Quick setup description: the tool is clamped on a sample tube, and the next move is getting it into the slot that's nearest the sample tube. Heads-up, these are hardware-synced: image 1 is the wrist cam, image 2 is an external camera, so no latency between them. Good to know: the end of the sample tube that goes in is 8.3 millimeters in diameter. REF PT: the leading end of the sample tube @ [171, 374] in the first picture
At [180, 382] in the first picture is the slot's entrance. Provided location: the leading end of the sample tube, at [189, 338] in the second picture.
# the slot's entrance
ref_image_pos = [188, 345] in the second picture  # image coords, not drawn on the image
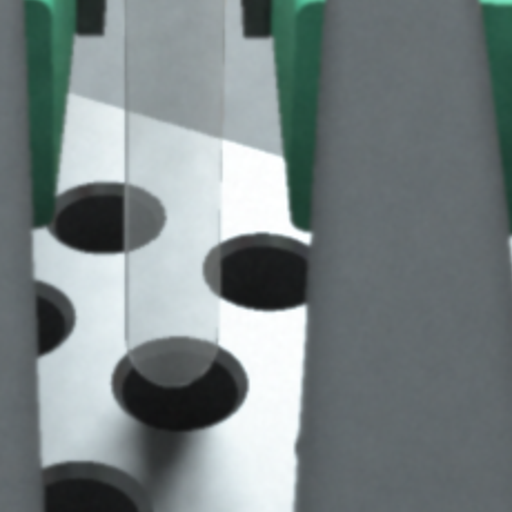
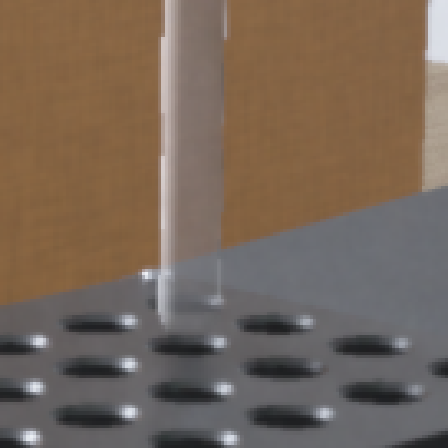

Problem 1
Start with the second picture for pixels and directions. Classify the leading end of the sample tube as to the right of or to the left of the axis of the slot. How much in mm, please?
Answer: 0 mm
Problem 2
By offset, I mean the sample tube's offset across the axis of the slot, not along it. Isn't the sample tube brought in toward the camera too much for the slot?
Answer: Yes
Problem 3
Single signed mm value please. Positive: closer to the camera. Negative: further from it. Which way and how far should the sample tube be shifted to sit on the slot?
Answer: -1
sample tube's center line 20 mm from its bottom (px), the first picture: [173, 181]
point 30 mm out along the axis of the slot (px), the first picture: [183, 89]
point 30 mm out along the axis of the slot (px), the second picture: [192, 132]
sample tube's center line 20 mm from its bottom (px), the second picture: [191, 197]
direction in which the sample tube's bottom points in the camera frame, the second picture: [0.02, 0.95, 0.31]
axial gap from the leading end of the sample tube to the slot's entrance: 1 mm
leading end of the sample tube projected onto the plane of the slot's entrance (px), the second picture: [189, 346]
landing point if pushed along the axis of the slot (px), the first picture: [171, 384]
